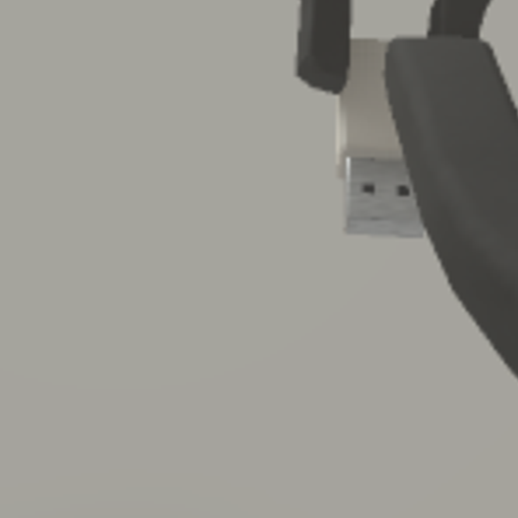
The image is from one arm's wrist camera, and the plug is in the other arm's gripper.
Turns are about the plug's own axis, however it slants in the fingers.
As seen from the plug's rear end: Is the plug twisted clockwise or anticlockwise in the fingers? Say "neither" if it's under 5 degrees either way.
clockwise
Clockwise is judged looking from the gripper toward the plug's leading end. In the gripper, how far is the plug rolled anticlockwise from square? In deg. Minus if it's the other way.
-17
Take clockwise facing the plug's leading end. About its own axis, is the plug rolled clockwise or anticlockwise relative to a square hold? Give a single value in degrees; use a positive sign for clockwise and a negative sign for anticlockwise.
-17
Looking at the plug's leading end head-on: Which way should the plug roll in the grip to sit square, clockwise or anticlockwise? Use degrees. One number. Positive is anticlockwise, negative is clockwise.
-17
